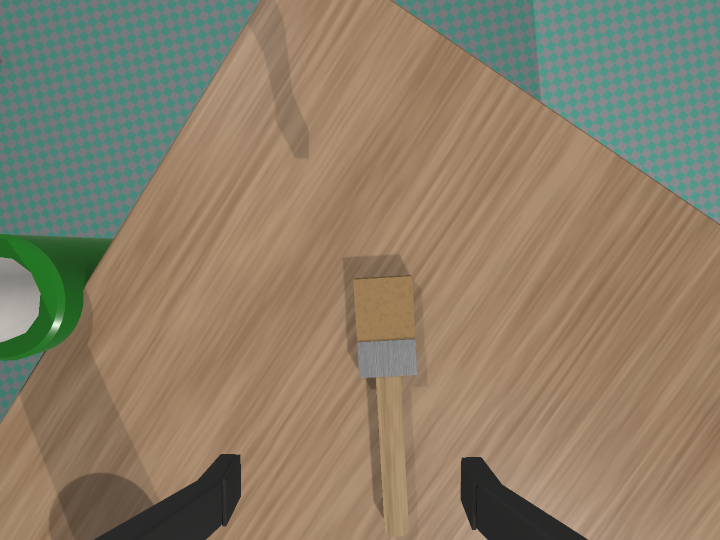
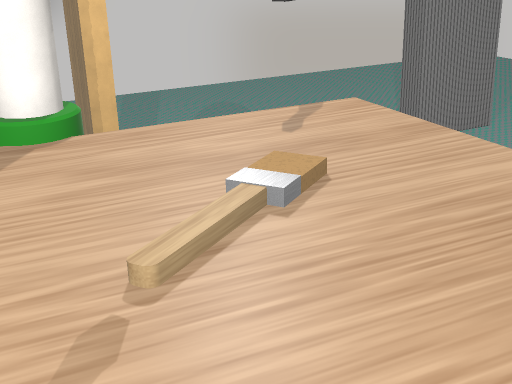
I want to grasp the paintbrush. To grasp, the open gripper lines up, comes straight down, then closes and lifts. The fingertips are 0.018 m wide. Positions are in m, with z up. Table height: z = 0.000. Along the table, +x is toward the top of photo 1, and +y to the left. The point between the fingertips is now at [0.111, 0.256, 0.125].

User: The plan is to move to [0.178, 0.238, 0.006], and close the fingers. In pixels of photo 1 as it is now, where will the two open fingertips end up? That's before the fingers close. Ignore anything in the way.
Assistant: [318, 284] and [443, 285]

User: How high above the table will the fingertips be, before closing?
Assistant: 0.006 m

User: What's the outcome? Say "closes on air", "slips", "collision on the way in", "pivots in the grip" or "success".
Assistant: success
